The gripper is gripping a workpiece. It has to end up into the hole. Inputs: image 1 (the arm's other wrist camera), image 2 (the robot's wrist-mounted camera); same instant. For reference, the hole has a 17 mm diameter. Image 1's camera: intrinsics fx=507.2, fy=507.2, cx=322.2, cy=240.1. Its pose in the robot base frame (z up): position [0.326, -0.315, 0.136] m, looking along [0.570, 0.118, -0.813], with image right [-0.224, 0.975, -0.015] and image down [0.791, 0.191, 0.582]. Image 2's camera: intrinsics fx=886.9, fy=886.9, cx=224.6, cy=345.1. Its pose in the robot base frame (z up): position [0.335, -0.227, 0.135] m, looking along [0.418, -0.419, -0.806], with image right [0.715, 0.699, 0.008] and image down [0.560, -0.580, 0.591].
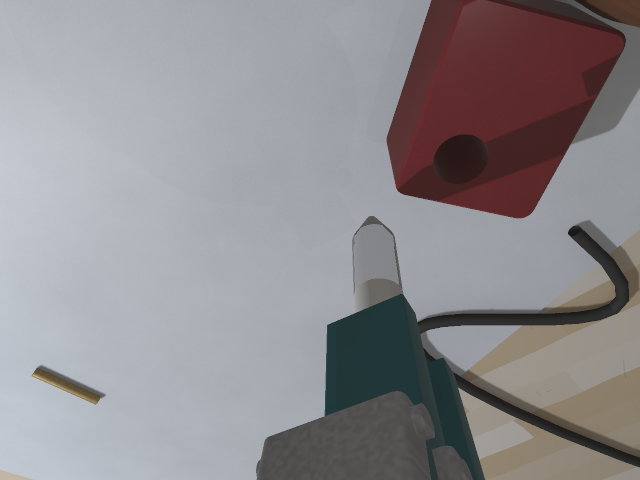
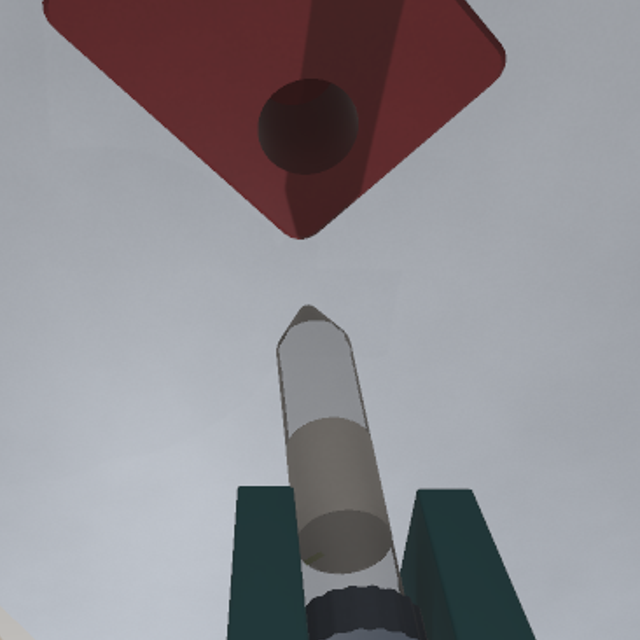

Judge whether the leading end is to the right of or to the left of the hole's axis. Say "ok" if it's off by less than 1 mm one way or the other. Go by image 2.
Left
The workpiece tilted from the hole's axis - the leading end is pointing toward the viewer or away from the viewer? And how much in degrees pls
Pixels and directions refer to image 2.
Toward, 1°
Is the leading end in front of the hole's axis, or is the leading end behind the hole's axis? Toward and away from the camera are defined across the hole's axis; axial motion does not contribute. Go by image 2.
Behind
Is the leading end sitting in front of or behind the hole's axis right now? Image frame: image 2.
Behind
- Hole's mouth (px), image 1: [460, 159]
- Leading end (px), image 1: [371, 220]
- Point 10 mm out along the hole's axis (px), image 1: [467, 175]
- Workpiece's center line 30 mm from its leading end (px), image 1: [377, 281]
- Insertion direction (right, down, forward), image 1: [0.02, -0.58, 0.81]
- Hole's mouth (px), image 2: [307, 128]
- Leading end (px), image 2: [307, 311]
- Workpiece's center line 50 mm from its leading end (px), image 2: [340, 519]
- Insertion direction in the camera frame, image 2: [-0.01, -0.59, 0.81]
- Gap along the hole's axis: 7.1 mm
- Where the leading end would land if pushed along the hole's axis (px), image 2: [304, 290]
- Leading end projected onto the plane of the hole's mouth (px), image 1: [370, 208]
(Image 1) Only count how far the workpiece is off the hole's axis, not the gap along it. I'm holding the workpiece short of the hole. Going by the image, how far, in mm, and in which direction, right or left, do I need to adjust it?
31.4 mm, right
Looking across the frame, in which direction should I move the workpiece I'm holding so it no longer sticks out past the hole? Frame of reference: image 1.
To the right.
